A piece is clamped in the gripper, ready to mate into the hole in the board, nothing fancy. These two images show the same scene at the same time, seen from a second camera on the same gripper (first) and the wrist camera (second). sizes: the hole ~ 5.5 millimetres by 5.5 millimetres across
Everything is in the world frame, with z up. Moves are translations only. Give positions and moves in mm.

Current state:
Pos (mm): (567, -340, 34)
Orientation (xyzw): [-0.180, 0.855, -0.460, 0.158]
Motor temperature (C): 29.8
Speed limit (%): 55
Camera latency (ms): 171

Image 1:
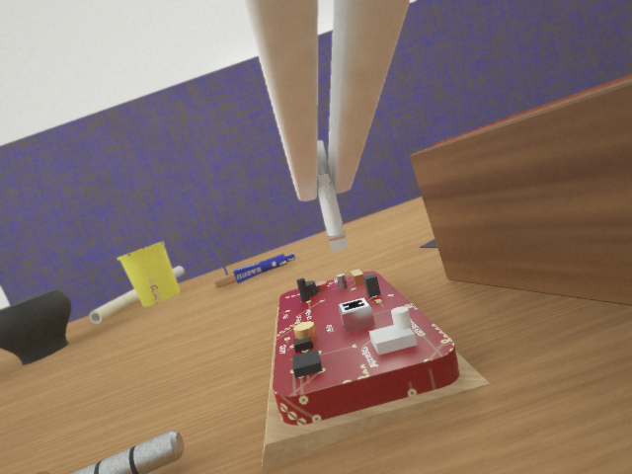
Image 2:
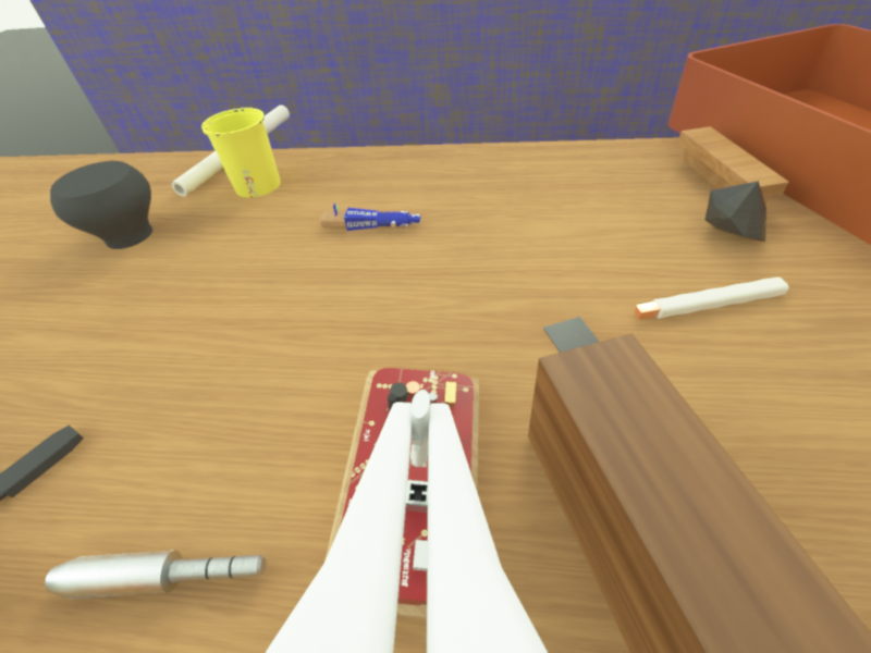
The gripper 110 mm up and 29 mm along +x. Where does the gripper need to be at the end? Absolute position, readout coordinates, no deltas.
(596, -340, 144)
